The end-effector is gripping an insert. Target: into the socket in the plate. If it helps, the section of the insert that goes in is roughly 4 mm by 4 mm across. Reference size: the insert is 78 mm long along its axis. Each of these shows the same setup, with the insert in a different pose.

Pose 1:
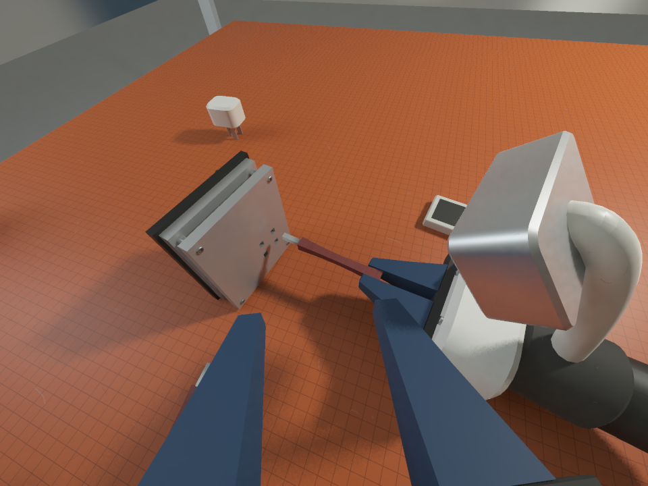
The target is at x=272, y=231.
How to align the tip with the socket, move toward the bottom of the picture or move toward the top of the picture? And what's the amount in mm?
Down, 0.2 mm
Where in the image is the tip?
x=283, y=235

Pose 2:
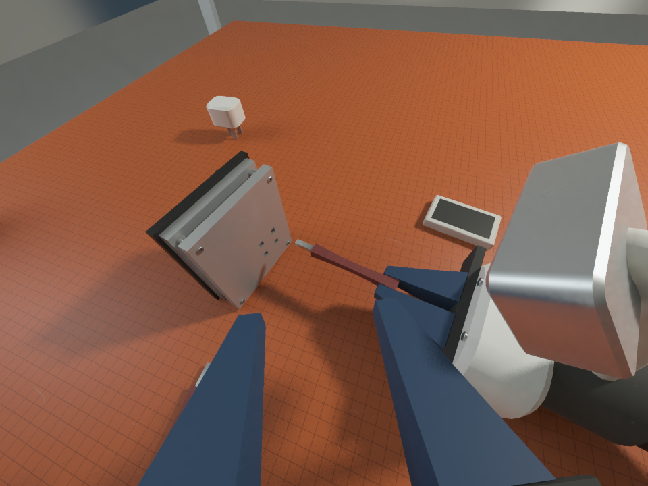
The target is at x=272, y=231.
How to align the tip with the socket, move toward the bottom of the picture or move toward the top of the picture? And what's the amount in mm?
0.0 mm
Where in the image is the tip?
x=296, y=242

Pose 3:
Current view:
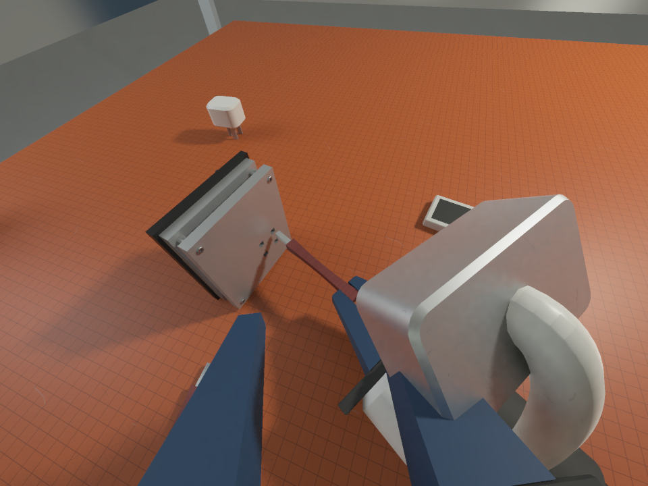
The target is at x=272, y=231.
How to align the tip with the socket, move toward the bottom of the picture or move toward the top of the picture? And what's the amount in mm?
Down, 0.1 mm
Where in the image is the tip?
x=277, y=233

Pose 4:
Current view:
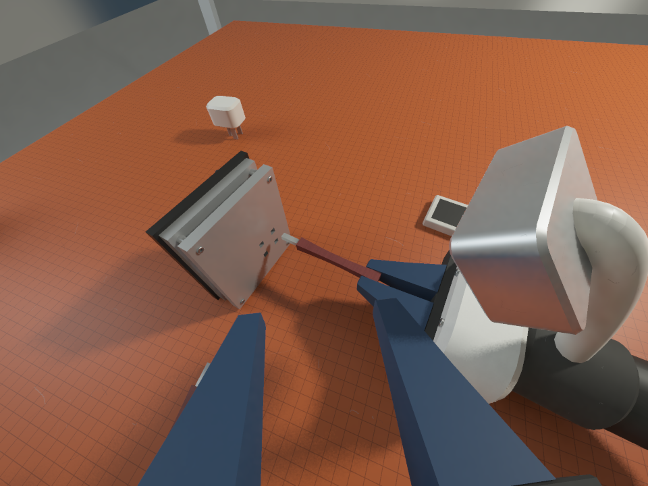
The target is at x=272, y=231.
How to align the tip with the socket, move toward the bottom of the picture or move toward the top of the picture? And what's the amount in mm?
0.0 mm
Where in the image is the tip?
x=283, y=236

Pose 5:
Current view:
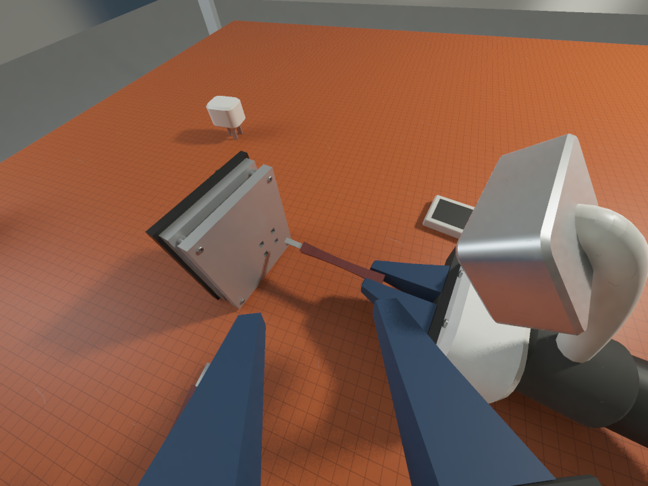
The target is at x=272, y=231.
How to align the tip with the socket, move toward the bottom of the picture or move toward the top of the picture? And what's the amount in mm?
Up, 2.0 mm
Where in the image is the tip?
x=286, y=240

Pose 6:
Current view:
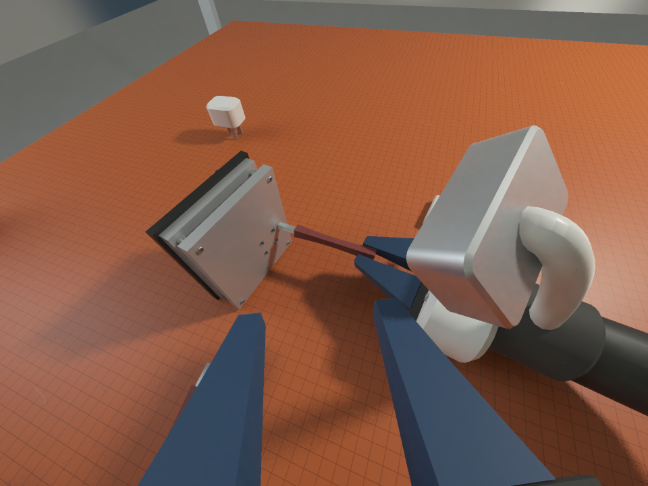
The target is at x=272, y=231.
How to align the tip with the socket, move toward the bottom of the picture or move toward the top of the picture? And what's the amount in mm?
Down, 6.4 mm
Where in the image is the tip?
x=279, y=225
